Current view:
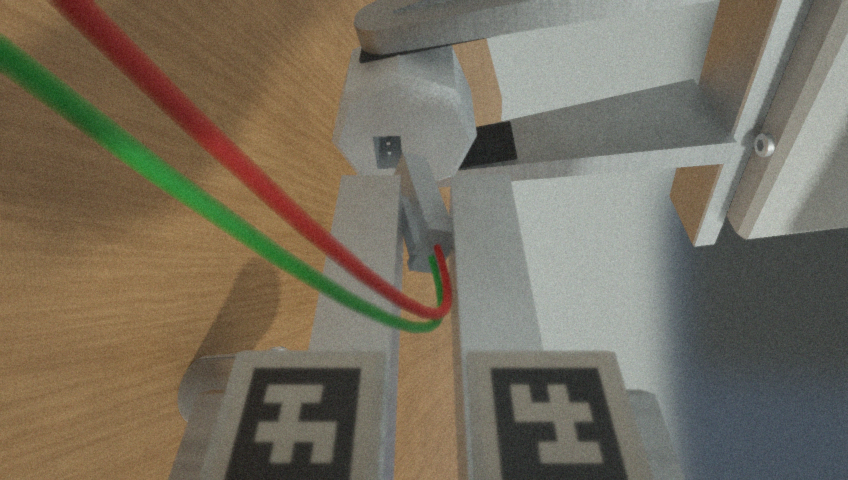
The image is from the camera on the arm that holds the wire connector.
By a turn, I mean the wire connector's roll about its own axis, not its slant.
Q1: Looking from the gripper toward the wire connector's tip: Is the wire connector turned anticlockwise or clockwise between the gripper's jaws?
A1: Clockwise
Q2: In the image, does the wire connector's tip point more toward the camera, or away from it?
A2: Away
